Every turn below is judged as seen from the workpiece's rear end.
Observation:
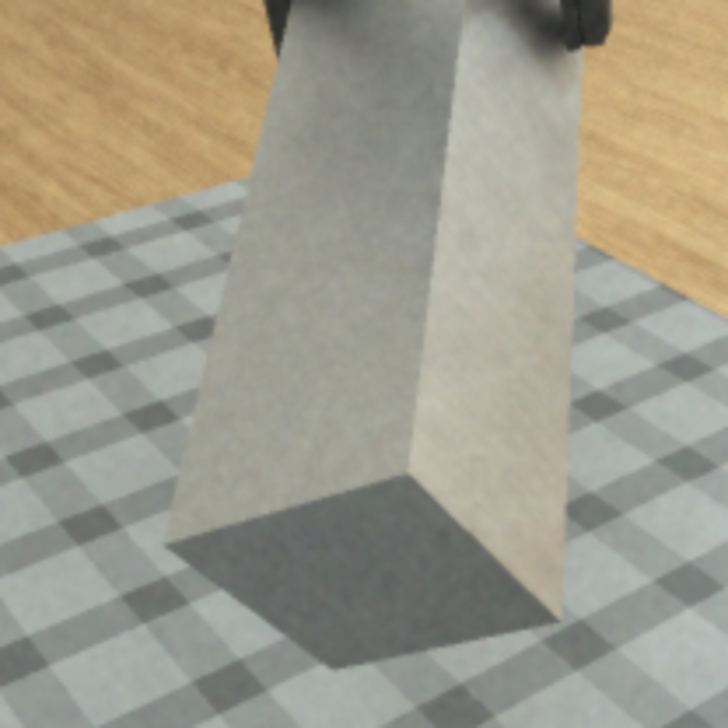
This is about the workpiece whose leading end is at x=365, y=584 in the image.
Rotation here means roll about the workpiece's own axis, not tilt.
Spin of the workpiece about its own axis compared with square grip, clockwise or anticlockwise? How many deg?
clockwise, 18.9°
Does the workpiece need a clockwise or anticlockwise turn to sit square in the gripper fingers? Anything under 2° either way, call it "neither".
anticlockwise
